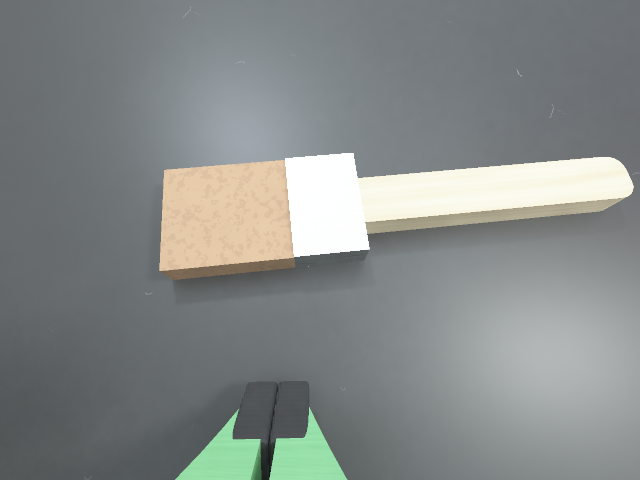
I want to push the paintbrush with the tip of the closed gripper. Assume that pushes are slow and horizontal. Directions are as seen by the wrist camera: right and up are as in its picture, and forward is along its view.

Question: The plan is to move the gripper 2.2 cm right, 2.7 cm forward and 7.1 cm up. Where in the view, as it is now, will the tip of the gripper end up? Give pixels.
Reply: (343, 186)

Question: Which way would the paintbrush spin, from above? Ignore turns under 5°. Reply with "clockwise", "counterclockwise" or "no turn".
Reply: clockwise

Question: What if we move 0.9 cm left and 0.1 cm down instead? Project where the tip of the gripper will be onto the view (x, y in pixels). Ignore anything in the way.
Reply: (247, 407)
